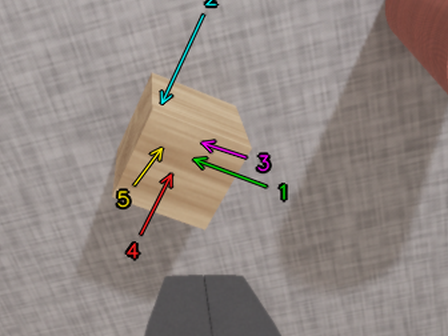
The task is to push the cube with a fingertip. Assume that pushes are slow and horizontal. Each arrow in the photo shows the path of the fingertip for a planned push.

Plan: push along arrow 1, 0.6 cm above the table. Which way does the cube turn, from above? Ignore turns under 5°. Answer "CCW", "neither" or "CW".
CW
